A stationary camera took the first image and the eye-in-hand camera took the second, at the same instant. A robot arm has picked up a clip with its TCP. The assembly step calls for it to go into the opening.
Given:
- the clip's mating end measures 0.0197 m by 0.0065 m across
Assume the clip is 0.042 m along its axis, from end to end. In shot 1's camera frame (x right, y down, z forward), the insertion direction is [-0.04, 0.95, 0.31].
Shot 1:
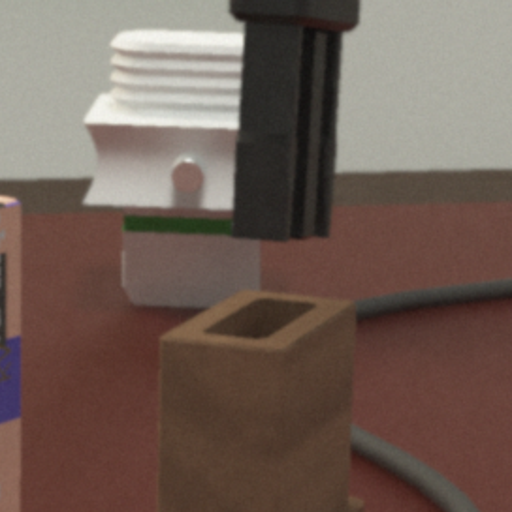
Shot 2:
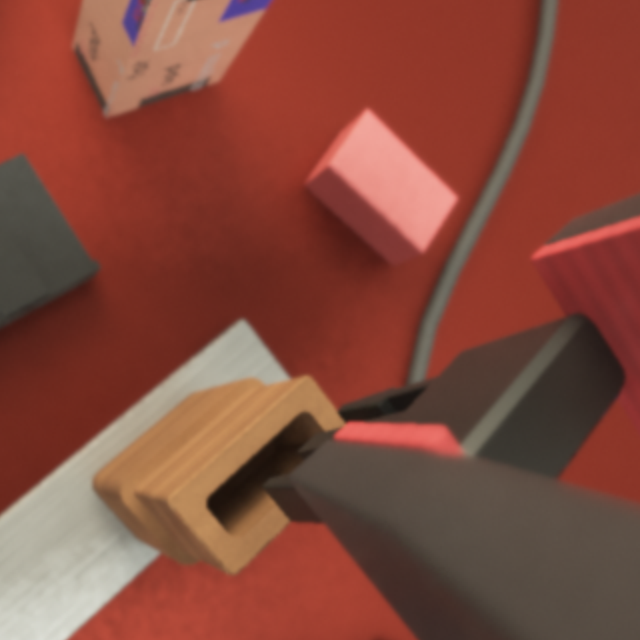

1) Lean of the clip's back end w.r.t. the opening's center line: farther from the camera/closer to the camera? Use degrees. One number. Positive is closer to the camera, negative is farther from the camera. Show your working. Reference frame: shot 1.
If it were straight, the clip would be seen about 79° from end-on
It's seen about 87° from end-on
Its back end leans 87 - 79 = 8° farther from the camera, so its tip points closer to the camera
Answer: -8
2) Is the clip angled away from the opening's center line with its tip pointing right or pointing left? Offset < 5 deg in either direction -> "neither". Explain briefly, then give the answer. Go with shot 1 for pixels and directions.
Tip at [281, 237]
20 mm back along its center line: [292, 65]
If it were straight, that would be at [287, 66]
The difference has a component of 5.3 px right
At about 8.67 px/mm, that's 5.3 / 8.67 = 0.6 mm
Its back end leans asin(0.6 / 20) = 2° that way, so its tip points left
Answer: neither
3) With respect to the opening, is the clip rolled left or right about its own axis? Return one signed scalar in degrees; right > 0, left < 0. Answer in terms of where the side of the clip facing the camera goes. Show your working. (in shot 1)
Across its tip, its midline runs from [255, 235] to [308, 240]
Matched to the opening, that would run from [255, 235] to [308, 240]
So it's rolled about 0°
Answer: 0
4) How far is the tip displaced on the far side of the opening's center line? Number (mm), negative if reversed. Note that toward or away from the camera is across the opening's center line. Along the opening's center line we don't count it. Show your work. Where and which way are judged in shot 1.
Shot 1: tip at [281, 237], opening at [261, 318]
Shot 2: tip at [319, 461], opening at [271, 473]
Let g be the gap along the axis, d the offset away from shot 1's camera, and s the offset to the right in shot 1
s ≈ 2.1 mm
In shot 1 it looks 9.4 mm out along the axis: 0.97 g + 0.22 d = 9.4
In shot 2 it looks -2.1 mm across the axis (down is positive): -0.9 d + 0.44 s = -2.1
Solving: g = 8.9 mm, d = 3.4 mm
Answer: 3.4
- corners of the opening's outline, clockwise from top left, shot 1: [198, 333], [259, 297], [321, 303], [263, 340]
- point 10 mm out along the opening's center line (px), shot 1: [263, 233]
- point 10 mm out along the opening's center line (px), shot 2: [298, 475]
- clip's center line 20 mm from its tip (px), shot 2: [406, 445]
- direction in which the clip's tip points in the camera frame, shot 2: [-0.50, 0.12, 0.86]
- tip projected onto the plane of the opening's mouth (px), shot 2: [294, 460]
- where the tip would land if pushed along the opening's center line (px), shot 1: [279, 312]
